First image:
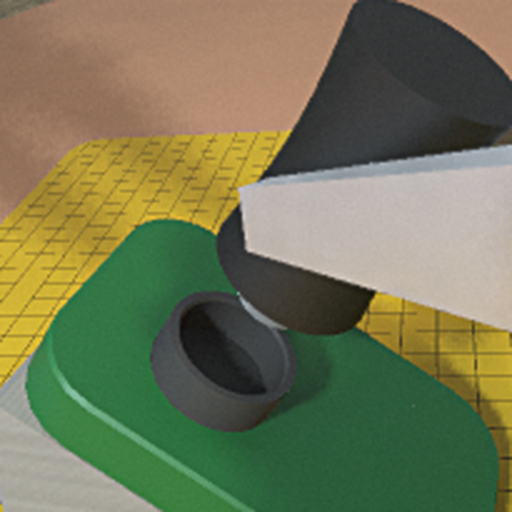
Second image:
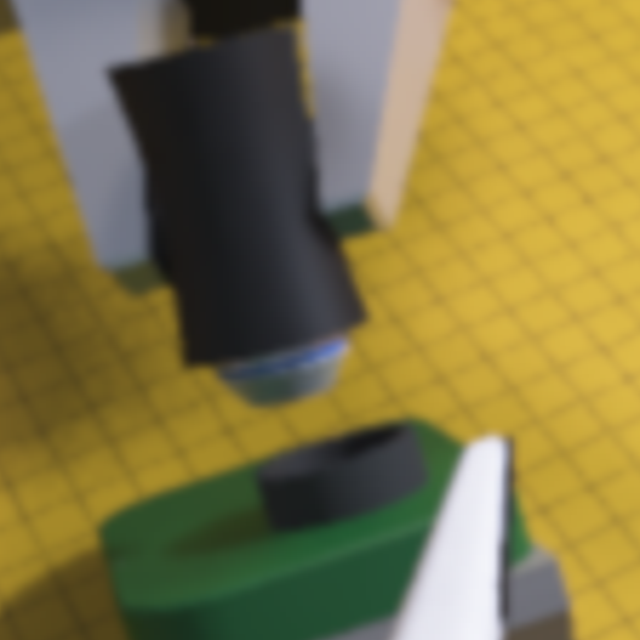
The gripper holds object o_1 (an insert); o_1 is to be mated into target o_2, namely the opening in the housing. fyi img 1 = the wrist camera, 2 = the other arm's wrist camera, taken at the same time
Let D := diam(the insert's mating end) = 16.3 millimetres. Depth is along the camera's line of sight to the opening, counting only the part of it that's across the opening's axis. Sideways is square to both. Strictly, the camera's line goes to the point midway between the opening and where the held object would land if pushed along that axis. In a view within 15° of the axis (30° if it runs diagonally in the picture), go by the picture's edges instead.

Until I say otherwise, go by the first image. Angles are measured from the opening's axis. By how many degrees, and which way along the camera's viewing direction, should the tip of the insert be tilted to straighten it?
2.5° toward the camera

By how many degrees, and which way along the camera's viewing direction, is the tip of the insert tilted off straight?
2.5° away from the camera

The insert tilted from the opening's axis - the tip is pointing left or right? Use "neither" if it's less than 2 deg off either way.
neither

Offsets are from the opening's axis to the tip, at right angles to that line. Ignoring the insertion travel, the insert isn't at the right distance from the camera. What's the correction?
Bring it closer to the camera.

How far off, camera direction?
3.1 mm too far from the camera.
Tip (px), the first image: (271, 300)
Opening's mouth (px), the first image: (234, 344)
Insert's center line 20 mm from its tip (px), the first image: (337, 203)
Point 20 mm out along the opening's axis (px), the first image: (300, 251)
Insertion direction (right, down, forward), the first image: [-0.48, 0.71, 0.51]
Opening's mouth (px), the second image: (334, 449)
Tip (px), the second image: (290, 395)
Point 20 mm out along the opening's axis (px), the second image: (287, 297)
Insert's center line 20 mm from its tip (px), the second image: (250, 240)
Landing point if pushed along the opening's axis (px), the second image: (309, 456)
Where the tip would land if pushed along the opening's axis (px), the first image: (246, 335)

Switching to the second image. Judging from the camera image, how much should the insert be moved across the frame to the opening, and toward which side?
3.1 mm toward the right

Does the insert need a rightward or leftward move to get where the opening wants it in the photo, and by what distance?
Rightward, 3.1 mm
